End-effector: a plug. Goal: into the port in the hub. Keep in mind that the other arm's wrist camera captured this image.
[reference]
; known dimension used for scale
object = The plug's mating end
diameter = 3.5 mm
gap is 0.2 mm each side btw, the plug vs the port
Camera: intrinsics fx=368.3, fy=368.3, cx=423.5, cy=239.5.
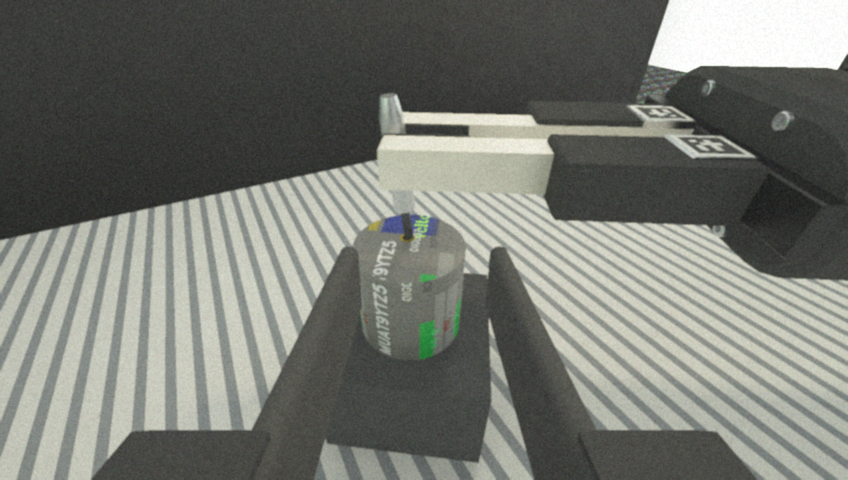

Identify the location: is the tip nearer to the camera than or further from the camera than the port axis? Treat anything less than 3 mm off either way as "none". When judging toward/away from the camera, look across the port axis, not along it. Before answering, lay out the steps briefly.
Tip at [409, 238], port at [407, 237]
Gap along the axis ≈ 1.1 mm
Pushed straight in, it lands at [409, 240]
Its miss has a component of 2.8 px nearer to the camera
Scale that way ≈ 1.47 px/mm
Offset = 2.8 / 1.47 = 1.9 mm
Answer: none
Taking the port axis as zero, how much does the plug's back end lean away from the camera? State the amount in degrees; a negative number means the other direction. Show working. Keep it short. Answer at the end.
If it were straight, the plug would be seen about 54° from end-on
It's seen about 55° from end-on
Its back end leans 55 - 54 = 1° further from the camera, so its tip points nearer to the camera
Answer: 1
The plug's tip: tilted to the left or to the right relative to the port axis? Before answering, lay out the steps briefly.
Tip at [409, 238]
50 mm back along its center line: [390, 109]
If it were straight, that would be at [406, 109]
The difference has a component of 16.4 px to the left
At about 3.18 px/mm, that's 16.4 / 3.18 = 5.2 mm
Its back end leans asin(5.2 / 50) = 6° that way, so its tip points to the right
Answer: right
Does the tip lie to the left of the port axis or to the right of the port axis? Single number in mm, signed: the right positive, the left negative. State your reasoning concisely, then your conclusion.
Tip at [409, 238], port at [407, 237]
Gap along the axis ≈ 1.1 mm
Pushed straight in, it lands at [409, 240]
Its miss has a component of 1.8 px to the right
Scale that way ≈ 2.51 px/mm
Offset = 1.8 / 2.51 = 0.7 mm
Answer: 0.7
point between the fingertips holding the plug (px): [386, 147]
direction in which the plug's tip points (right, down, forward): [0.10, 0.81, 0.58]
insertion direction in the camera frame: [-0.01, 0.81, 0.59]
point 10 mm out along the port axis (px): [406, 216]
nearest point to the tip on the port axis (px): [407, 235]
